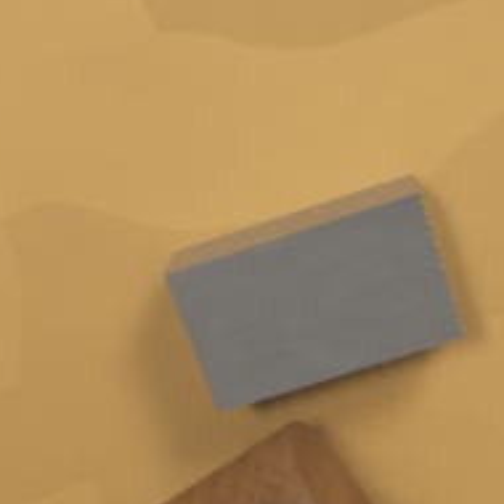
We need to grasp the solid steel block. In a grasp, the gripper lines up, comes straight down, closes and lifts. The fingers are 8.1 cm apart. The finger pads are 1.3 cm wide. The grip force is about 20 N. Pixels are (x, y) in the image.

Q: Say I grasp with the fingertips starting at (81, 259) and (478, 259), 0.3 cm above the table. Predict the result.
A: It's held firmly, and lifts cleanly.
